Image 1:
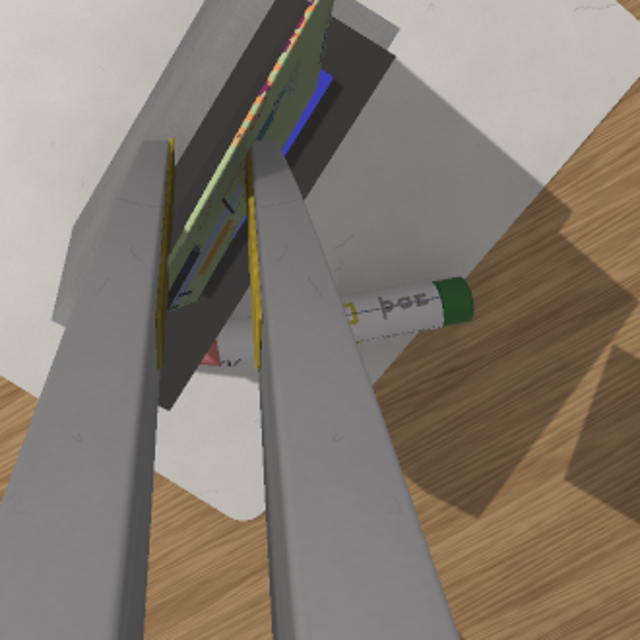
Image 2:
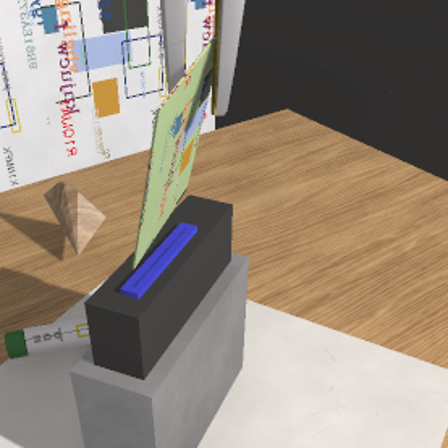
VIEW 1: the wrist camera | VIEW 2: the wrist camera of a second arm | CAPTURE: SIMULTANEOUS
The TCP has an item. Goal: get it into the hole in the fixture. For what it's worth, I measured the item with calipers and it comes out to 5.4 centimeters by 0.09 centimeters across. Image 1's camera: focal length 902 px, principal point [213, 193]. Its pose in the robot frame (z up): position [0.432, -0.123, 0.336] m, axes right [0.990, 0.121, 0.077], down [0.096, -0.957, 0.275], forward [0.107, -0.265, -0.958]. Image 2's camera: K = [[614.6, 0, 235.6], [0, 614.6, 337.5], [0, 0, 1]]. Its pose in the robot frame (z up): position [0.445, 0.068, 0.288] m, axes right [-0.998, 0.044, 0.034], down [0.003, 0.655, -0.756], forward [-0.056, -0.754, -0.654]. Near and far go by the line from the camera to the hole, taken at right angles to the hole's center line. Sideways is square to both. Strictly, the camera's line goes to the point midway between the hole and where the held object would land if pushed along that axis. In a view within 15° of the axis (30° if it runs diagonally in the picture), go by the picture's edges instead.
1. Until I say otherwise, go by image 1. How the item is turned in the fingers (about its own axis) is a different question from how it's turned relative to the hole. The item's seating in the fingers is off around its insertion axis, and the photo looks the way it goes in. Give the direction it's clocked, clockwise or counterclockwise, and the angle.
clockwise, 29°
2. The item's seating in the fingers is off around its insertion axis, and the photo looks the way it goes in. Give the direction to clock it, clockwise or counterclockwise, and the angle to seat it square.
counterclockwise, 29°
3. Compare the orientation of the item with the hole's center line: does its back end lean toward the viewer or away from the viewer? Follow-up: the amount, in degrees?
Toward, 22°
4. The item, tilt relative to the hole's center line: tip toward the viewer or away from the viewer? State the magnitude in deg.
Away, 22°
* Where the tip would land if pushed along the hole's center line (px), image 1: [247, 175]
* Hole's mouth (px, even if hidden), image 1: [248, 179]
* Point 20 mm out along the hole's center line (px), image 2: [159, 217]
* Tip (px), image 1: [255, 193]
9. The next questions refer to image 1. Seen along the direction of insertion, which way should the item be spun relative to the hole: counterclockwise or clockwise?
It should be spun clockwise.
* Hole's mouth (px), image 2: [161, 255]
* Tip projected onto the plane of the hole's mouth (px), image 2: [162, 256]
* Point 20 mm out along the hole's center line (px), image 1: [259, 203]
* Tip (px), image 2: [160, 227]
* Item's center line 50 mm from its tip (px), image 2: [177, 144]
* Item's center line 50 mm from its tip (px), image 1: [247, 168]
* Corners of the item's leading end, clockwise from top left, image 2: [183, 191], [185, 192], [135, 267], [133, 266]
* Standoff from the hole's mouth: 15 mm
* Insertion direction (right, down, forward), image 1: [-0.08, -0.28, 0.96]
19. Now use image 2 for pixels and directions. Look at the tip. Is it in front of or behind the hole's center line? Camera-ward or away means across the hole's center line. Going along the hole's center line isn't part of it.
In front
